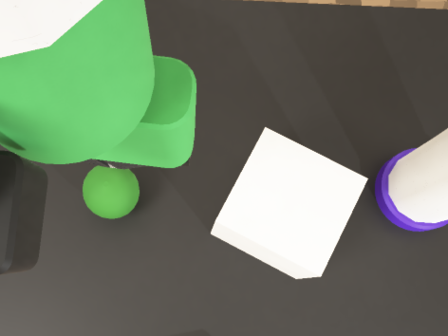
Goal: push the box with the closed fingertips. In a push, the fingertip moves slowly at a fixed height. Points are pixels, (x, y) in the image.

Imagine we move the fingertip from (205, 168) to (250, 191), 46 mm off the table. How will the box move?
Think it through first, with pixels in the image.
In the image, it goes mostly right.
The center of mass is at (281, 208).
The push's line passes through the center of mass.
Pushing right, through the center of mass, slides it with almost no turn.
Answer: It slides along with almost no turn.
